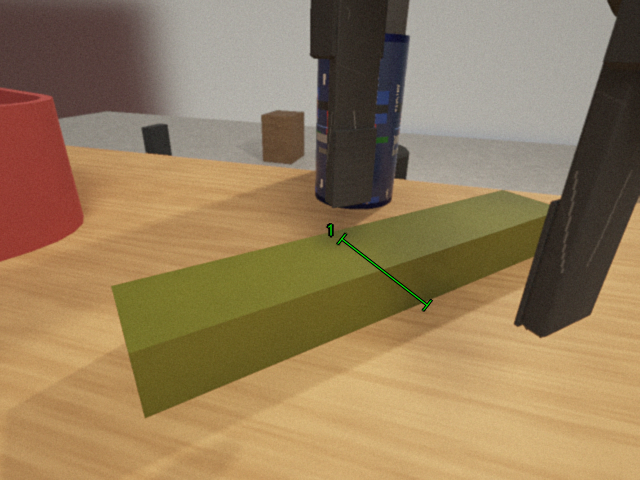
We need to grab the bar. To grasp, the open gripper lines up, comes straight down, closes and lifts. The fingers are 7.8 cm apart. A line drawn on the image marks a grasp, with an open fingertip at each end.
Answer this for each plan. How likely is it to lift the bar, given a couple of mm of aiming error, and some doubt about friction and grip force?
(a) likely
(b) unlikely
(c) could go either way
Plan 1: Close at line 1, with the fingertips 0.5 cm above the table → a
